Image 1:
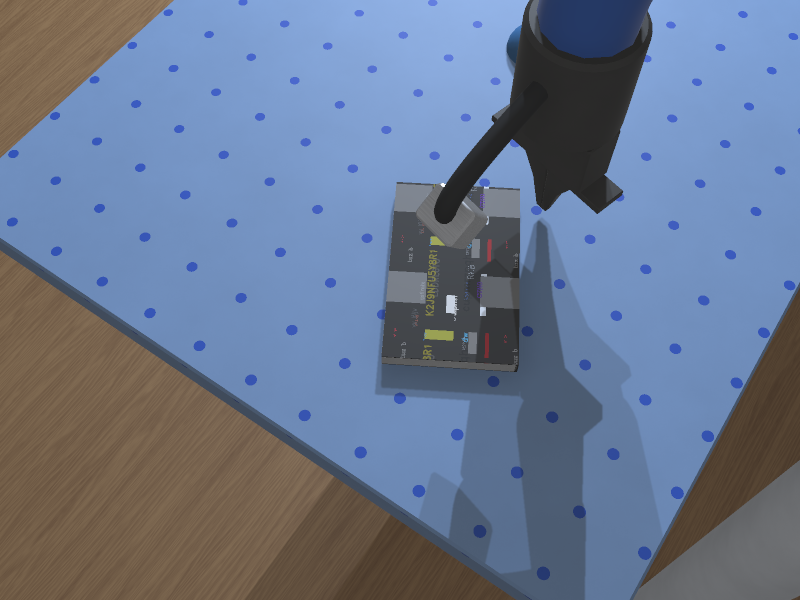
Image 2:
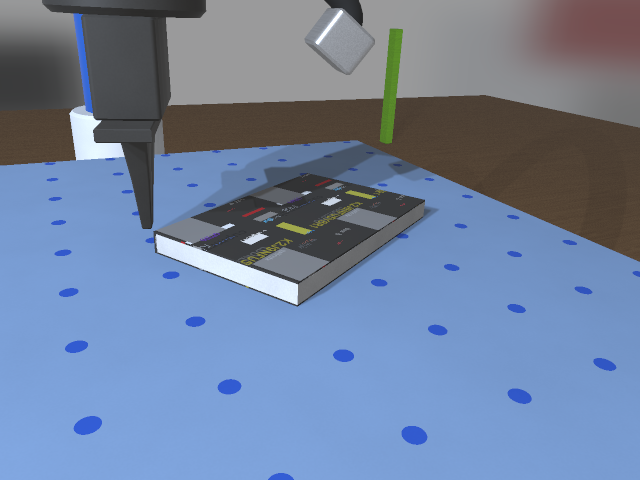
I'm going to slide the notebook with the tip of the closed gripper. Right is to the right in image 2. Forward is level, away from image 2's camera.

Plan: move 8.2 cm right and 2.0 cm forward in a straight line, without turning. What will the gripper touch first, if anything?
The notebook
